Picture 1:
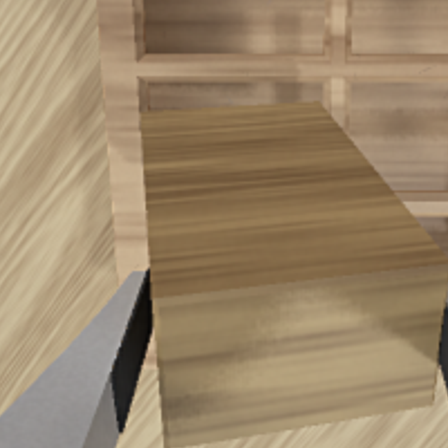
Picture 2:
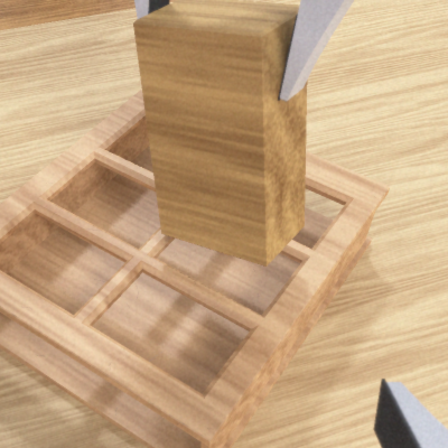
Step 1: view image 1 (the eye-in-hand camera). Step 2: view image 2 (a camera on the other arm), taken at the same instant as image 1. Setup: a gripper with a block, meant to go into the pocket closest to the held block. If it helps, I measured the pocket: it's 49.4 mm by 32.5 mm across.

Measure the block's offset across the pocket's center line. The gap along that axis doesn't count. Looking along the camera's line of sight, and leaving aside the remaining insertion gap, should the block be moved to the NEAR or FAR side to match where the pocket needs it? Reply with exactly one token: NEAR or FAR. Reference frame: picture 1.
NEAR
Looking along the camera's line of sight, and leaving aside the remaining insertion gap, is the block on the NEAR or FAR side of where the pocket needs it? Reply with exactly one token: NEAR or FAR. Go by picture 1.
FAR
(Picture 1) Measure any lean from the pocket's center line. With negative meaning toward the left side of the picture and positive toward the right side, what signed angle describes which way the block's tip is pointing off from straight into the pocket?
-14.8°
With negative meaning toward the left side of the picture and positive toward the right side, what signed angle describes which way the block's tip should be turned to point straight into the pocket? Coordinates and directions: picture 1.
+14.8°
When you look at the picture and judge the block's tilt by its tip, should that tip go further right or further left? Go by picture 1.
The tip should go further right.
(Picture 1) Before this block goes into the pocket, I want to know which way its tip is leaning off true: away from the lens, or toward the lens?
Toward the lens
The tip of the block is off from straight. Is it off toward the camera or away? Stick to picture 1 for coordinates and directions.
toward
